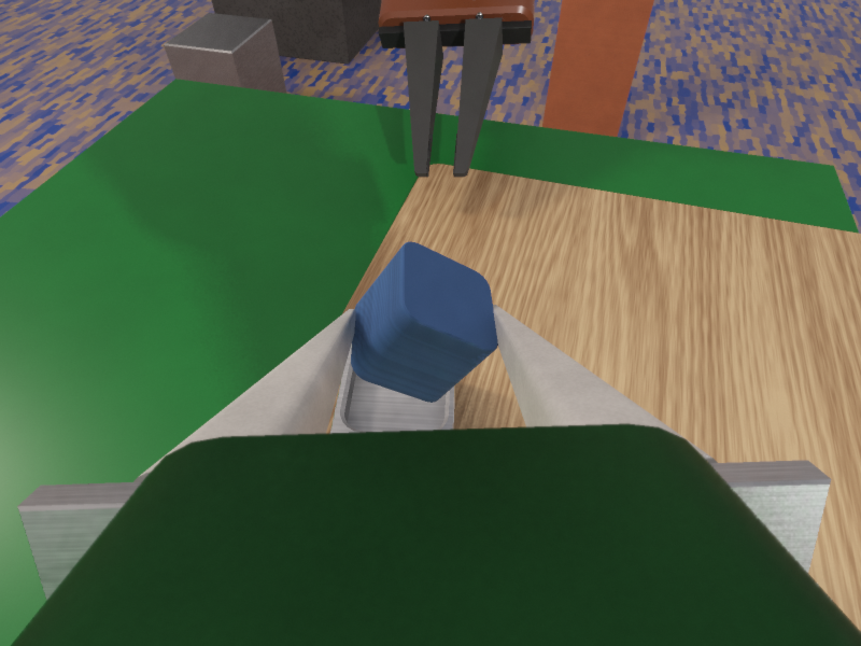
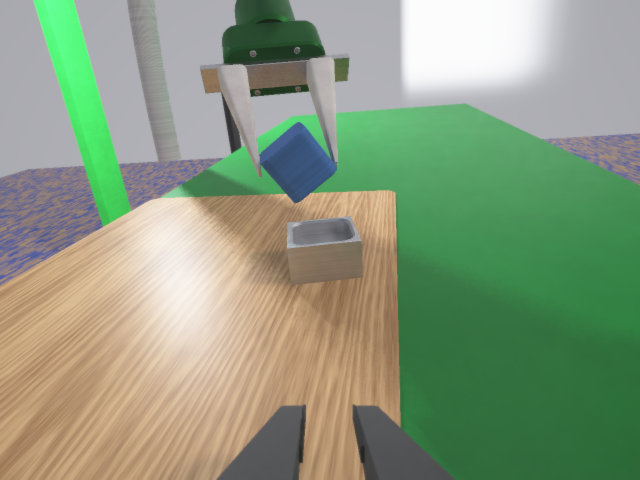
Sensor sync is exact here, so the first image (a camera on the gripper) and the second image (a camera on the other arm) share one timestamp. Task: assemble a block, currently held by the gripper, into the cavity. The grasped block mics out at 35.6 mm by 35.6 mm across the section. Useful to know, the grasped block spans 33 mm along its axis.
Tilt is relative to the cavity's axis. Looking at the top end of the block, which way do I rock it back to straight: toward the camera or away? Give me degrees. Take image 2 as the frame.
Away from the camera, 6°
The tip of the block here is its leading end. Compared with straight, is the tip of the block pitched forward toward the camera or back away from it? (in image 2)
The tip is pitched back away from the camera.
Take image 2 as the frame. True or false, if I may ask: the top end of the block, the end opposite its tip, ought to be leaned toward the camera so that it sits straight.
False
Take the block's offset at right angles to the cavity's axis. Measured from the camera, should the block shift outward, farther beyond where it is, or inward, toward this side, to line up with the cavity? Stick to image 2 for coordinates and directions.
Inward
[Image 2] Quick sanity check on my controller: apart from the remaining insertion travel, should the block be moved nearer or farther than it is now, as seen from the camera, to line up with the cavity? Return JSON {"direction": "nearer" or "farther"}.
{"direction": "nearer"}
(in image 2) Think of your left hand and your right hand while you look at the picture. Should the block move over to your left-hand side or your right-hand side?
It should move over to the right-hand side.
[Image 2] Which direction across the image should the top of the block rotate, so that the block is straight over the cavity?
Right
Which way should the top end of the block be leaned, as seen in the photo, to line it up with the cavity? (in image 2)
Right
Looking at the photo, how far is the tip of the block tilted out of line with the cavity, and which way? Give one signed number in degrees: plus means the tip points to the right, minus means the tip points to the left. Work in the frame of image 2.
33°
